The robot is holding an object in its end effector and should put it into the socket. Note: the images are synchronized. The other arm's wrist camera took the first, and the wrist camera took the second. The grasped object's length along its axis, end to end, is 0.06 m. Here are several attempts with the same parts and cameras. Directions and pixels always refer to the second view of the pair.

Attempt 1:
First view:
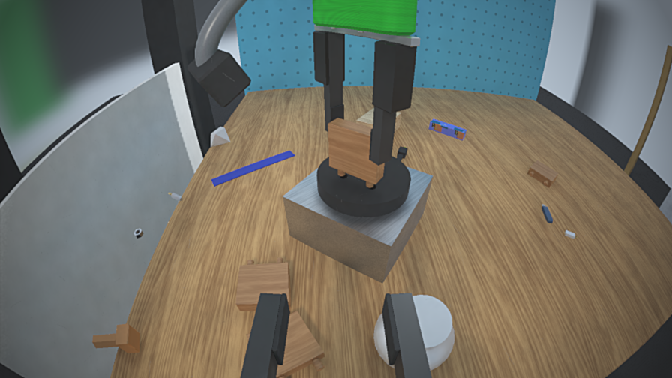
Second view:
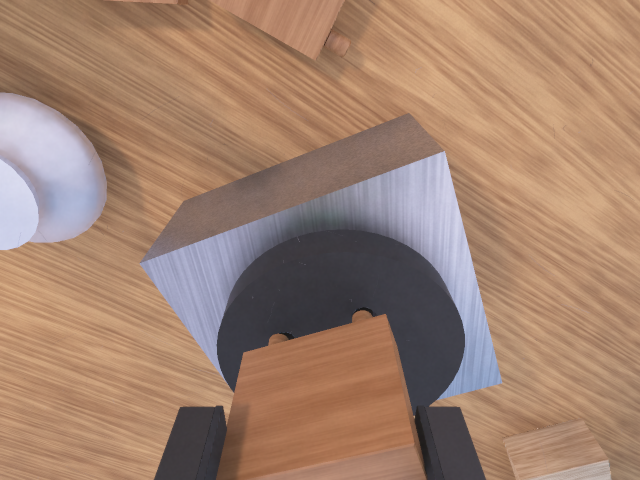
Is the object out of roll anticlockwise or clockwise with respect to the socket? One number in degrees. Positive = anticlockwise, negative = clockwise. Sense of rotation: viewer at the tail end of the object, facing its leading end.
-2
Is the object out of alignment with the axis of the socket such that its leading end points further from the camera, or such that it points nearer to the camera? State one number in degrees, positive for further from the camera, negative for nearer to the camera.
0
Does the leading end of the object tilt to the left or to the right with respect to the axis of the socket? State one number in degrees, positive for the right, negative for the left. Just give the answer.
0
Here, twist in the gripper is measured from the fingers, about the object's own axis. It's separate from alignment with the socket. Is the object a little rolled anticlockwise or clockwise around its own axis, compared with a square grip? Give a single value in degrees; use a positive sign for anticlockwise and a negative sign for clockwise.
20
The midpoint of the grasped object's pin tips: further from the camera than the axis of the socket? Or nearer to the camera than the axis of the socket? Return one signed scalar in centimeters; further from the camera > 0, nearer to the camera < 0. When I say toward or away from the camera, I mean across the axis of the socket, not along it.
-0.42
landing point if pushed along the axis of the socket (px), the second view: (319, 322)

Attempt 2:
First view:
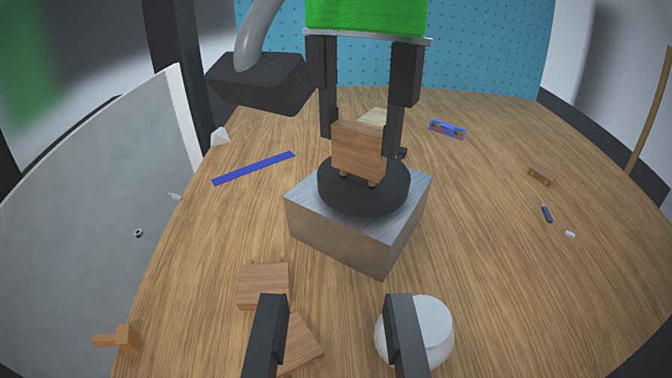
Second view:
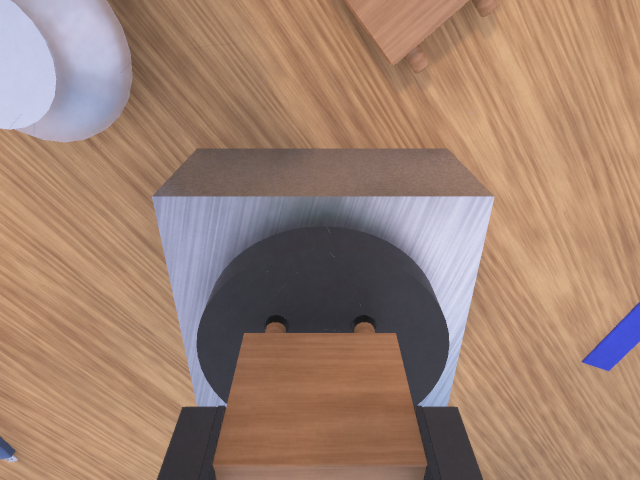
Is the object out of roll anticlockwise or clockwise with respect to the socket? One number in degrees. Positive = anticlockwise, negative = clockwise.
0
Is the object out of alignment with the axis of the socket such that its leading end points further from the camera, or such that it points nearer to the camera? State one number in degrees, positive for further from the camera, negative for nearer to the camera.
0
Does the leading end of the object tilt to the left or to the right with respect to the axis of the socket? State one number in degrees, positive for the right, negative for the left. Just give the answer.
0
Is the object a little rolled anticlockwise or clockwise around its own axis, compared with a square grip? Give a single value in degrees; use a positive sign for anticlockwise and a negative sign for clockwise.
0
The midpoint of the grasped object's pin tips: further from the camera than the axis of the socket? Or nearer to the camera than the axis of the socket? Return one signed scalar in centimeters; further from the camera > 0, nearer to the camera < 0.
0.00
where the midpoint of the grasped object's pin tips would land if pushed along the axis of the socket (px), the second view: (320, 325)

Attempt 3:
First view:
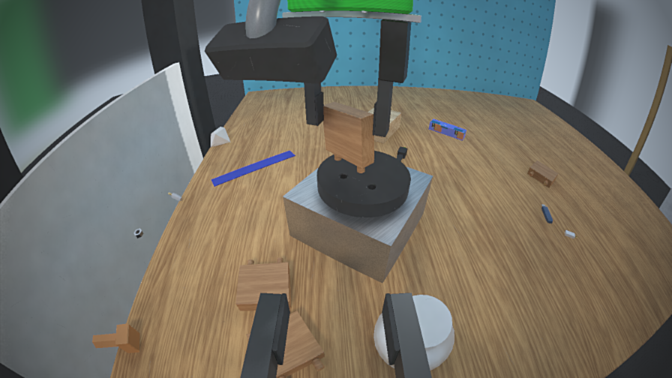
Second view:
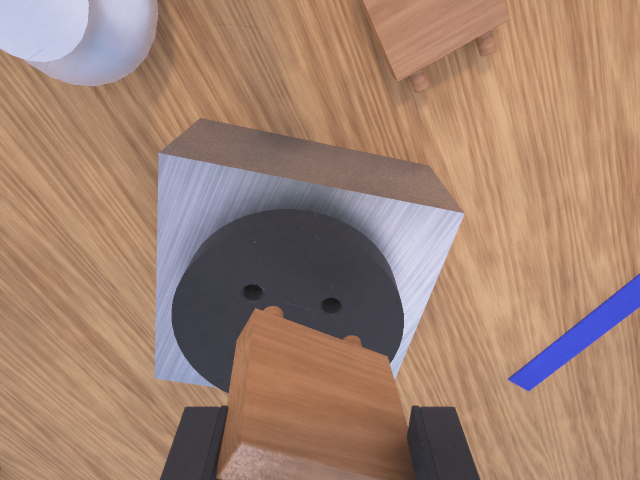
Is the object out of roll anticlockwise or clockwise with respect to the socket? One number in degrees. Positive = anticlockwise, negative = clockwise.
-17
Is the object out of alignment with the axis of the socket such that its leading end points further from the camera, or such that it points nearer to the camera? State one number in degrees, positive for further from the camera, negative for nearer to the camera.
-1
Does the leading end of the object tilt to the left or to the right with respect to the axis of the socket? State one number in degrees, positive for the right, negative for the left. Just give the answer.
-4
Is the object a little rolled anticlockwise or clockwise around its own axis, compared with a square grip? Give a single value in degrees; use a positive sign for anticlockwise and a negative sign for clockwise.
-29
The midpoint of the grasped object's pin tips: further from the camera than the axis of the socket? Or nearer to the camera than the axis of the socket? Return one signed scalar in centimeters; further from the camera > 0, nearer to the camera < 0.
-0.15
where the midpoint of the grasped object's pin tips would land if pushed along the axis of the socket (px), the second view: (313, 298)

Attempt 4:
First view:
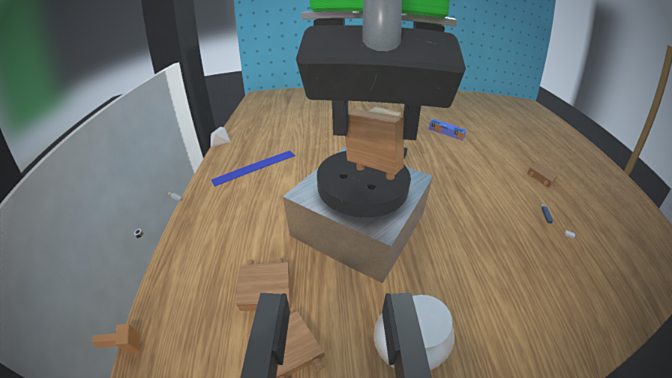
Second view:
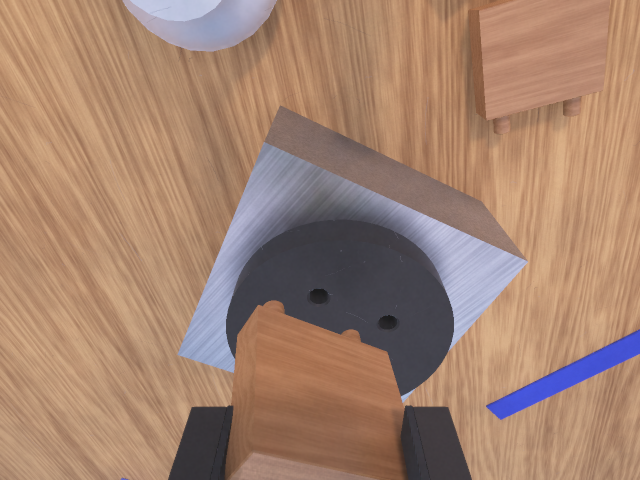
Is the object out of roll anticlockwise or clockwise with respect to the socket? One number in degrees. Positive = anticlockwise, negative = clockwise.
-6
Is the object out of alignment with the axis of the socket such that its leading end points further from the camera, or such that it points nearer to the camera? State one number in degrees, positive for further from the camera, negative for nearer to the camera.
-4
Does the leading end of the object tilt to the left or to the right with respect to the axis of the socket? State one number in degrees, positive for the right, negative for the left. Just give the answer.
-6
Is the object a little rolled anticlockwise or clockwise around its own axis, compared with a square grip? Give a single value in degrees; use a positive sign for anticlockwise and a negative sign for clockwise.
-32
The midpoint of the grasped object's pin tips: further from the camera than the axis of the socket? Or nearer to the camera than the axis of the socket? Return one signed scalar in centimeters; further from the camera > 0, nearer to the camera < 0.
-1.17
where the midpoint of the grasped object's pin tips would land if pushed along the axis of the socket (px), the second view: (314, 290)
